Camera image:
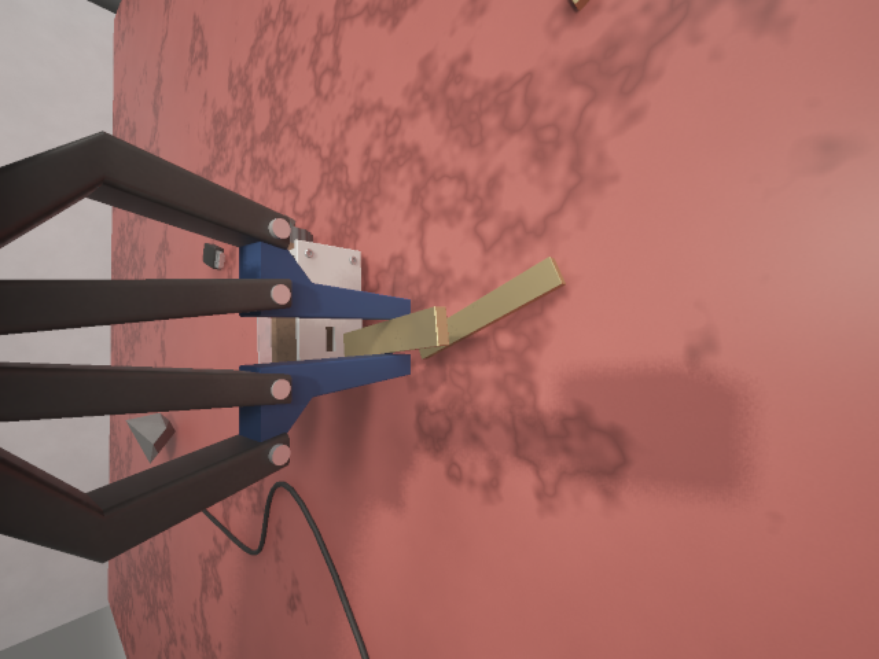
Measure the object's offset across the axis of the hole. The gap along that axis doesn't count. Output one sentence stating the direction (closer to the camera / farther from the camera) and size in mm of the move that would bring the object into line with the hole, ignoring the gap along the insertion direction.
Move it 5 mm farther from the camera.
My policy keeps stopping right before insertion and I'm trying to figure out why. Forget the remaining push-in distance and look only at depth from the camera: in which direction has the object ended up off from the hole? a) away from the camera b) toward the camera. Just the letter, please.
b
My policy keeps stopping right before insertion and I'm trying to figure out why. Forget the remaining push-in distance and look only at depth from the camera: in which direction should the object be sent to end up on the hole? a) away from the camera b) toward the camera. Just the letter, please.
a
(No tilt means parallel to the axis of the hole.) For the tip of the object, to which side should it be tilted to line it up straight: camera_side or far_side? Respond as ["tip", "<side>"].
["tip", "camera_side"]
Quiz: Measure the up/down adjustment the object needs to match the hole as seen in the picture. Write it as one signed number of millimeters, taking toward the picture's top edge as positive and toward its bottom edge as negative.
+3 mm
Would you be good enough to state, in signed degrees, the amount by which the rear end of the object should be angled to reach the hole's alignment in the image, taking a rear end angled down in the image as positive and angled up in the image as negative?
+5°
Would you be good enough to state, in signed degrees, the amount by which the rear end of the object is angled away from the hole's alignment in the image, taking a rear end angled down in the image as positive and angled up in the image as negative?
-5°
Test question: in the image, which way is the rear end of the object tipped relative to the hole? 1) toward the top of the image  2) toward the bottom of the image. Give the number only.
1
